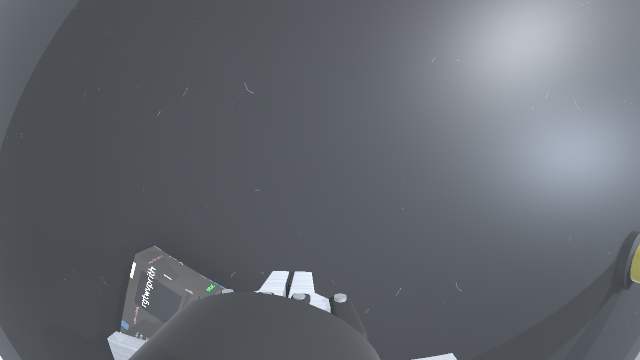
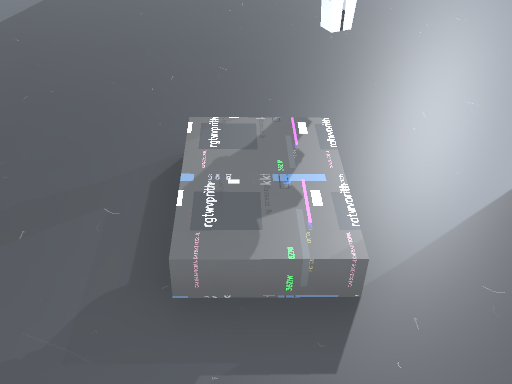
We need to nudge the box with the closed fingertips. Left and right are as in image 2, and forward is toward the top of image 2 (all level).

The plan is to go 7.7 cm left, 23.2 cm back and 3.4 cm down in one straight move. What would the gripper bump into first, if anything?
Nothing
